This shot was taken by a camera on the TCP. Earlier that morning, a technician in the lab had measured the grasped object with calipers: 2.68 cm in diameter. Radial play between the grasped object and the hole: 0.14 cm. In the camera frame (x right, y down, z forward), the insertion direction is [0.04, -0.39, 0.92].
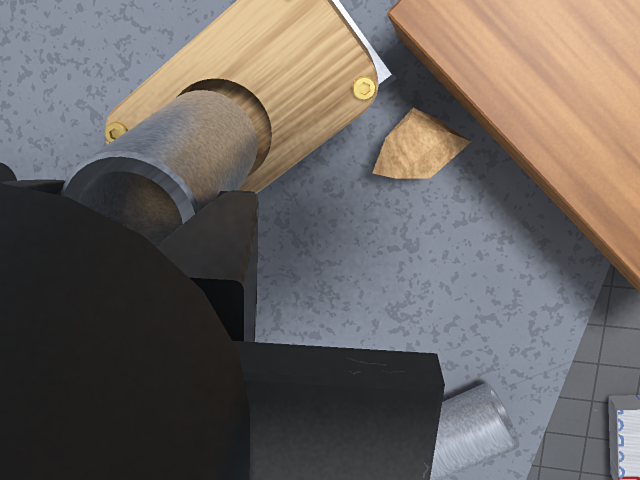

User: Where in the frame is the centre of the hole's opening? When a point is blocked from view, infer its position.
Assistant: x=219, y=132
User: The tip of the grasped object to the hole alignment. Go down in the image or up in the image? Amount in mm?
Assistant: Down, 0.3 mm
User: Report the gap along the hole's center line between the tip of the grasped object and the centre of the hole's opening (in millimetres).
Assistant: 11.8 mm
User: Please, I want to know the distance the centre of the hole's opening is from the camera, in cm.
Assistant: 17.6 cm
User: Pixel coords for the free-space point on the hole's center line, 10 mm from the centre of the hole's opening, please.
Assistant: x=212, y=141
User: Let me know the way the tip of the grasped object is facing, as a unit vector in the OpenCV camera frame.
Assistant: [0.09, -0.42, 0.91]
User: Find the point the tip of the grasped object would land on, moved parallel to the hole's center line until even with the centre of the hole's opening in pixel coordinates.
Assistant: x=215, y=131
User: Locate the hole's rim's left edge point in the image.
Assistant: x=166, y=132
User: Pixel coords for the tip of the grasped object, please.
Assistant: x=206, y=142
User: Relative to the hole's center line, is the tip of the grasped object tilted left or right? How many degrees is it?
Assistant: Right, 3 degrees
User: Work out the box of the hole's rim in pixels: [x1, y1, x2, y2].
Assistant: [166, 78, 271, 183]
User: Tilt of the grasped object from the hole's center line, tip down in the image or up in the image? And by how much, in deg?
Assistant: Up, 1 degree
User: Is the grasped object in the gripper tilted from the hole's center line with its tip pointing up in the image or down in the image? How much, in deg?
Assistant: Up, 1 degree
